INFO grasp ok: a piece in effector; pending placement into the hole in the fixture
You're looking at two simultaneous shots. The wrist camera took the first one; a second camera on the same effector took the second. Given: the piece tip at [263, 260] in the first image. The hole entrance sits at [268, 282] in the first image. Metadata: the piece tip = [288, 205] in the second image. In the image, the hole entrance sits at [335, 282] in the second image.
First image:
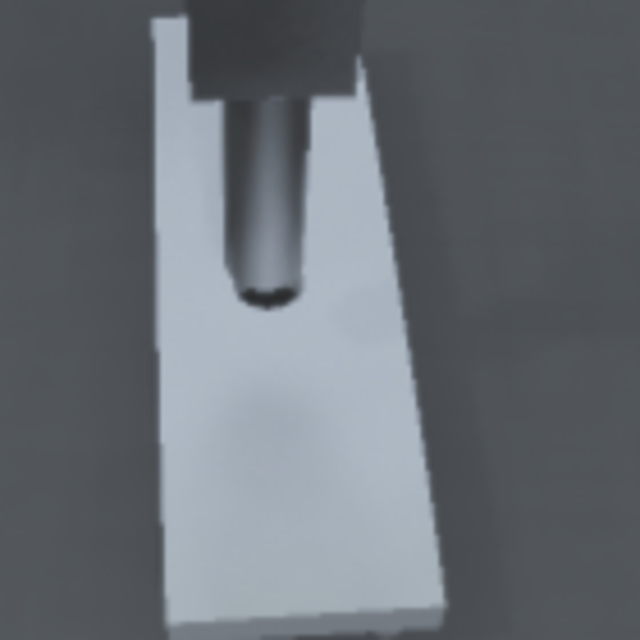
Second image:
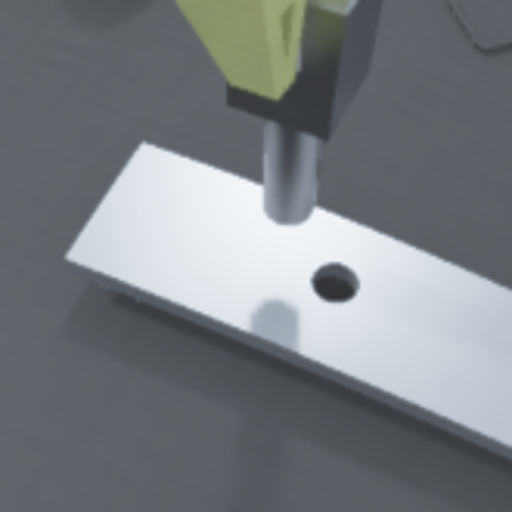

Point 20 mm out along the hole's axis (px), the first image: [266, 177]
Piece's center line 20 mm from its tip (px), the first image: [266, 138]
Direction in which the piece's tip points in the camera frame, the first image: [-0.03, 0.42, 0.91]
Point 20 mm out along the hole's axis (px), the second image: [347, 226]
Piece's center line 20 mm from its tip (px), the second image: [294, 138]
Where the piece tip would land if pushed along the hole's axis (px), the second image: [282, 256]
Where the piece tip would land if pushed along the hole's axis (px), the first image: [266, 350]
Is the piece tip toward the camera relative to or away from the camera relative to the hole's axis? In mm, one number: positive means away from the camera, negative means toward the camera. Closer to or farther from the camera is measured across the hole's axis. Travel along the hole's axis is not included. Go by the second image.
+4
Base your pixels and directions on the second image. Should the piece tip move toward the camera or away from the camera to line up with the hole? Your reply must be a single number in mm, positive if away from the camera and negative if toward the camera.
-4
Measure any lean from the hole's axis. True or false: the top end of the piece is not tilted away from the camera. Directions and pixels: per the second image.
True
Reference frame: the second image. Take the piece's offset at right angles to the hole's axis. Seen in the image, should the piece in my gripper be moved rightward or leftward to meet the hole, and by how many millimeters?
Rightward, 11 mm
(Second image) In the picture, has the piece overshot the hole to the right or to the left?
It has overshot to the left.
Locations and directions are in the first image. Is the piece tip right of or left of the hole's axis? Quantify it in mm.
Left, 1 mm
